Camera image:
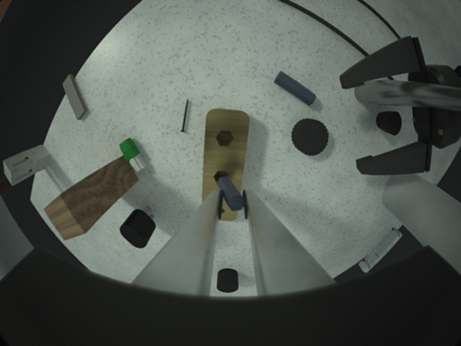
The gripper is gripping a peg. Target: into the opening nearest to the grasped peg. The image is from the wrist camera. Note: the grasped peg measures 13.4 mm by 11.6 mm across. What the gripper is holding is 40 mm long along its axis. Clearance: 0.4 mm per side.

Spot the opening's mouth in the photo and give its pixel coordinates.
(221, 177)

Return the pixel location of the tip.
(224, 182)

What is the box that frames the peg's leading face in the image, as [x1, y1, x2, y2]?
[216, 176, 231, 189]

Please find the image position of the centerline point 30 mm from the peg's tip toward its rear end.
(233, 197)

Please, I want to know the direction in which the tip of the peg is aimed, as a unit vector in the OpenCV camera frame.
[-0.26, -0.27, 0.93]

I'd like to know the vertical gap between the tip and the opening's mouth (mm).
5.5 mm

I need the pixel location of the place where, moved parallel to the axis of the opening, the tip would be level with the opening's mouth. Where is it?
(224, 180)

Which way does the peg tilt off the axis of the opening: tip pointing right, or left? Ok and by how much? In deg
Left, 14°

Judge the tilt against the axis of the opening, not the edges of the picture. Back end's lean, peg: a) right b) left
a

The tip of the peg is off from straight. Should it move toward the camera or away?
toward

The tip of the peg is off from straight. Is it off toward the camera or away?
away

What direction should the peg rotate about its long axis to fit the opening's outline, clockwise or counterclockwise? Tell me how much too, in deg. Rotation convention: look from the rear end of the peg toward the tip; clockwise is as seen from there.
Clockwise, 6°

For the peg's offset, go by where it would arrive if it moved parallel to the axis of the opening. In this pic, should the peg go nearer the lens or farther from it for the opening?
Nearer

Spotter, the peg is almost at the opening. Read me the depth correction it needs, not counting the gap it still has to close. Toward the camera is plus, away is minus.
+2.3 mm

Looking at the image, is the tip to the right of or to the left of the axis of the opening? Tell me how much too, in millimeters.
Right, 2.7 mm

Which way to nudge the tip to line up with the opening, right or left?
Left
